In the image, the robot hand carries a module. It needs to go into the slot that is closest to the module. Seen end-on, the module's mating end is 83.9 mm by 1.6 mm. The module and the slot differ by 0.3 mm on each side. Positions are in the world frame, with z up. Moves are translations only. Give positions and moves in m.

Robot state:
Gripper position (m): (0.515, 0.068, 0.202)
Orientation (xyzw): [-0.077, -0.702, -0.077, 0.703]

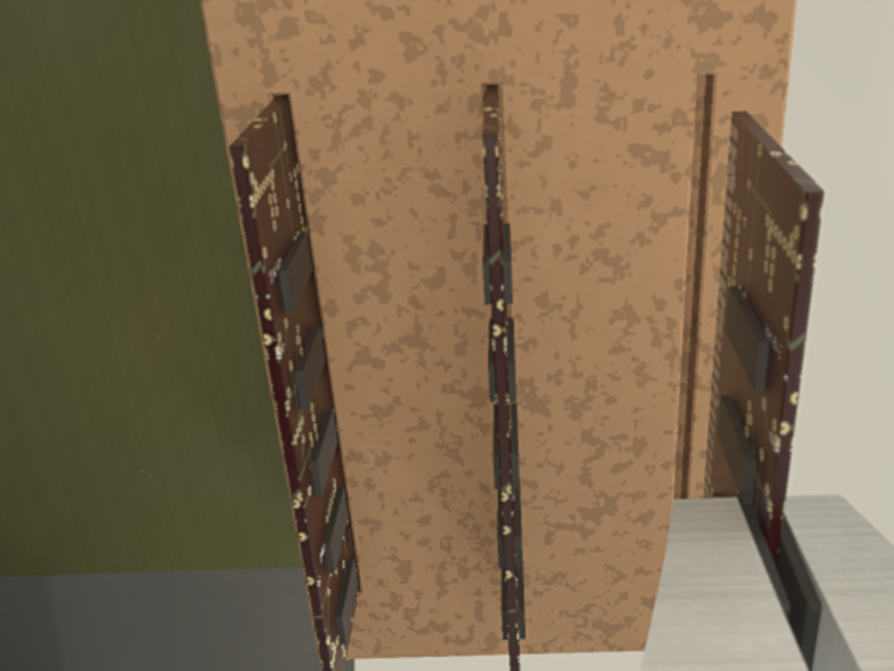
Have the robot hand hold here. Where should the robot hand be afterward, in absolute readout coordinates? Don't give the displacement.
(0.515, 0.068, 0.202)
